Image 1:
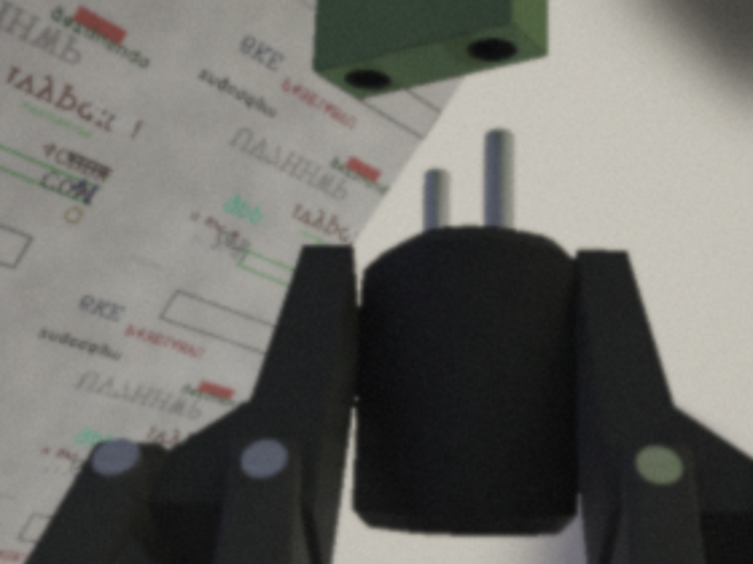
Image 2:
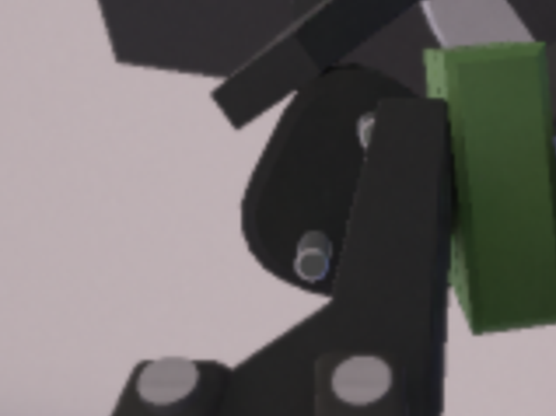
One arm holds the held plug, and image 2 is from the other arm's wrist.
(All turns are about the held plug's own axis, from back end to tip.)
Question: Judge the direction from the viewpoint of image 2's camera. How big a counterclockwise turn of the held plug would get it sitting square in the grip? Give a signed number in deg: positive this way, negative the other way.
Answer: -28

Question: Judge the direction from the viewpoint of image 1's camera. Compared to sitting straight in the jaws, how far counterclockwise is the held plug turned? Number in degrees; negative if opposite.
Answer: -28

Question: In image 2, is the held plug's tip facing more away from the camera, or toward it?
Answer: Toward
